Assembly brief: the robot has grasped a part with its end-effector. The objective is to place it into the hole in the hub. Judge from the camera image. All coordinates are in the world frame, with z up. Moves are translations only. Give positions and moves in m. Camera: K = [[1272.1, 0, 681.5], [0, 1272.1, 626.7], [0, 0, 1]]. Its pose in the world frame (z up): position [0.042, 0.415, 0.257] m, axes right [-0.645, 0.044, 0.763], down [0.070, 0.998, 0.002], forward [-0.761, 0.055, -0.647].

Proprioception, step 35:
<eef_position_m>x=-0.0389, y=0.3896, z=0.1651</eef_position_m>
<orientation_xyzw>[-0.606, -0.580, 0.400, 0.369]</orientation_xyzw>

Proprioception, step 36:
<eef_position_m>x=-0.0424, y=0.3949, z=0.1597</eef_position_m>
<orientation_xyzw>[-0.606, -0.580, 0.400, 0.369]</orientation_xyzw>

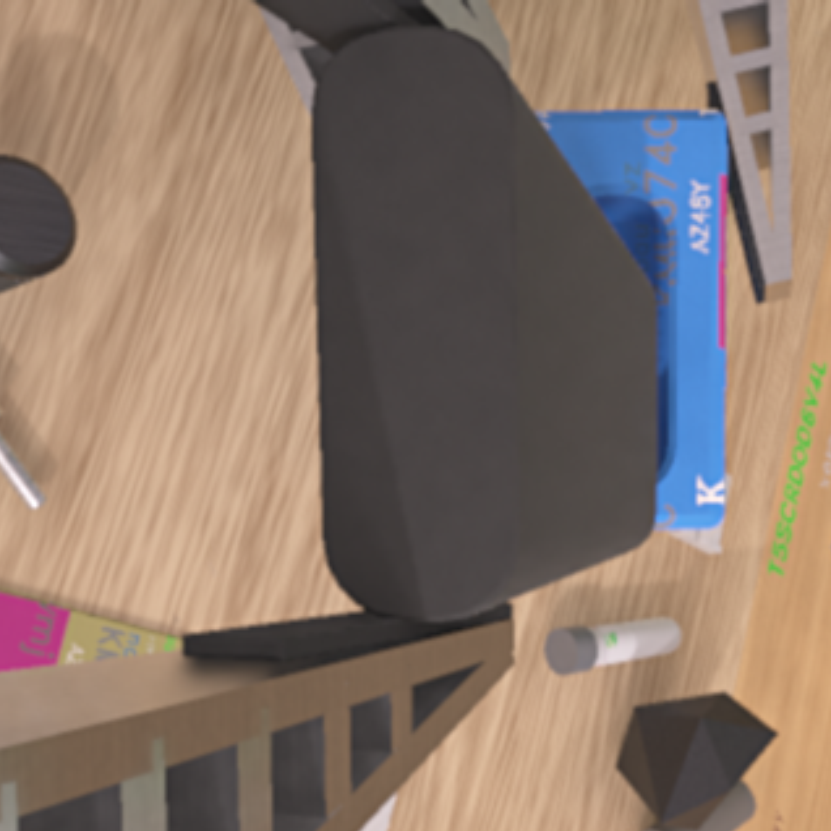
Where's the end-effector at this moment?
x=-0.0424, y=0.3949, z=0.1597
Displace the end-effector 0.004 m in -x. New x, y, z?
x=-0.0464, y=0.3949, z=0.1597
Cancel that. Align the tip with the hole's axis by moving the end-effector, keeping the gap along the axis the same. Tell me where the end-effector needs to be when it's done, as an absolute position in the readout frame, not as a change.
x=-0.0428, y=0.3832, z=0.1610
